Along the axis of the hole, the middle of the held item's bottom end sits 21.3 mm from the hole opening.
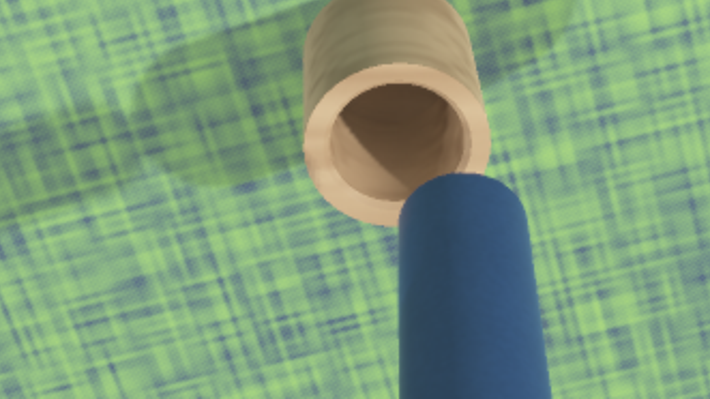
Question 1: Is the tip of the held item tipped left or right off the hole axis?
Right
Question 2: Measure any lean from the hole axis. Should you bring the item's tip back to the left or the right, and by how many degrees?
The left, 3°
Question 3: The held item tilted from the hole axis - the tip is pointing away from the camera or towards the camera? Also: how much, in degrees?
Towards, 1°
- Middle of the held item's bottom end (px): (462, 225)
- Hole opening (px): (397, 146)
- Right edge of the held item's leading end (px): (527, 218)
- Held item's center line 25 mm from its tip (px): (474, 384)
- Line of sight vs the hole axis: 32°
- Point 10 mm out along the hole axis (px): (402, 192)
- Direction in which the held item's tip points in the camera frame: [0.01, -0.36, 0.93]
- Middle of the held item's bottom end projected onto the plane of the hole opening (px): (445, 123)
